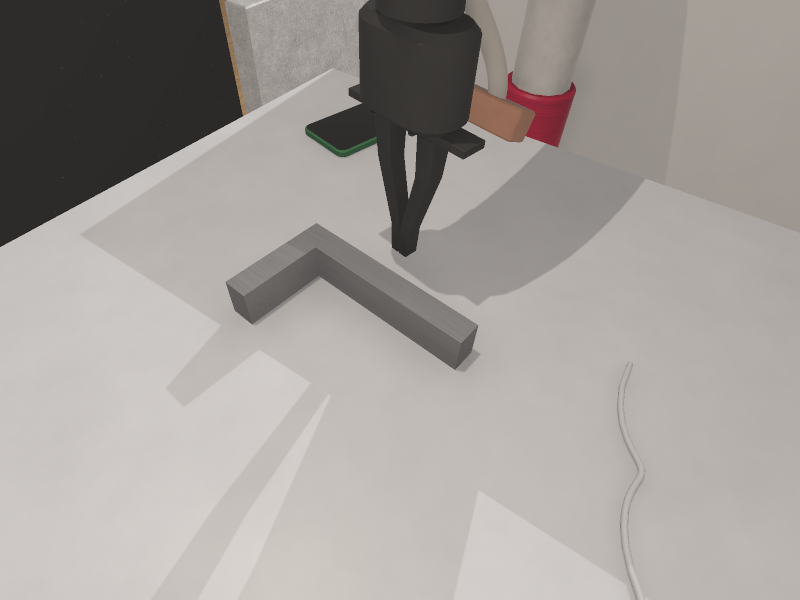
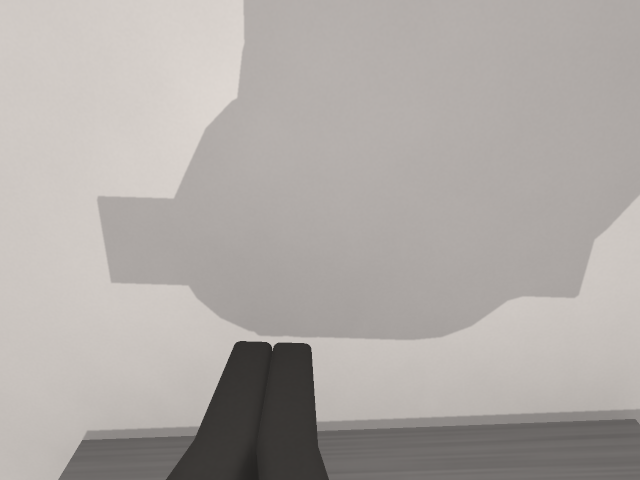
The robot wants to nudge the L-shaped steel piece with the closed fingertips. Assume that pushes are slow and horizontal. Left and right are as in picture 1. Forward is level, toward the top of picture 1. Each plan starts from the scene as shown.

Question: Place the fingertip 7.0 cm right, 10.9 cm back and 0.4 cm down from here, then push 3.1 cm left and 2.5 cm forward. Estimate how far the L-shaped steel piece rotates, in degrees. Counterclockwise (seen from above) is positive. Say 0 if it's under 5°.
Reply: 0

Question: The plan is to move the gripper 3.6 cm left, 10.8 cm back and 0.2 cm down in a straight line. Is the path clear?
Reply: No.

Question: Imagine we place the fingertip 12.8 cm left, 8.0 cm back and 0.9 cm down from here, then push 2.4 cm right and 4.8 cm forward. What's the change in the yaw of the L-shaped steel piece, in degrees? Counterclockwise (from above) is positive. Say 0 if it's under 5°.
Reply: -17

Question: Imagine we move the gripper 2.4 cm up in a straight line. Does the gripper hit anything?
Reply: No

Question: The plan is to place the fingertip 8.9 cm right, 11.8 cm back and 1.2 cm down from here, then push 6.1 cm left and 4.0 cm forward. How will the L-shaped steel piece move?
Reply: It slides along with almost no turn.

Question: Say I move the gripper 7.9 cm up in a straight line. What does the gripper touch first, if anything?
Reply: Nothing

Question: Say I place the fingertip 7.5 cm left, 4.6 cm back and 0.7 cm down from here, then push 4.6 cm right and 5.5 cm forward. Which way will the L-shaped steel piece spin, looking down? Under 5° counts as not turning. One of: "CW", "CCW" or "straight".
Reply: CW

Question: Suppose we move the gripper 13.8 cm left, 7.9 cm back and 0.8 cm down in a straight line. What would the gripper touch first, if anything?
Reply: The L-shaped steel piece

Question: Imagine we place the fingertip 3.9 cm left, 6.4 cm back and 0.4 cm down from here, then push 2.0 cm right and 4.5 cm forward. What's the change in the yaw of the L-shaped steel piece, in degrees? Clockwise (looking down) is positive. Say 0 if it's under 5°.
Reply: -14

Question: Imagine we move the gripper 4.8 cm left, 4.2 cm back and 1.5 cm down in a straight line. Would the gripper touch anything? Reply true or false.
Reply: true

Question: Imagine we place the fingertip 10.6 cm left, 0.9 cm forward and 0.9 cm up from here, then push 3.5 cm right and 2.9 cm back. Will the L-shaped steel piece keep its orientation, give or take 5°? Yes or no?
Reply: Yes

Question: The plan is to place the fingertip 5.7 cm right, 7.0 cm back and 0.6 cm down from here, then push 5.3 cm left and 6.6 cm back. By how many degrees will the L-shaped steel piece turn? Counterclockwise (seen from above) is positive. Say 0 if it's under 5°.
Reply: -30

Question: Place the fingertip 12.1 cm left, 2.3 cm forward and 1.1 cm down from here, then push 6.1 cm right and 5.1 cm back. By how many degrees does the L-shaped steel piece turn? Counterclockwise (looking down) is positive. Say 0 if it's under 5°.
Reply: 0

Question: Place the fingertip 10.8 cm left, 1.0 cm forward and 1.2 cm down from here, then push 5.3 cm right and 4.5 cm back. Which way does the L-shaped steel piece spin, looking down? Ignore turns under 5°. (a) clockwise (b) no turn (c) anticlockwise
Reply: b
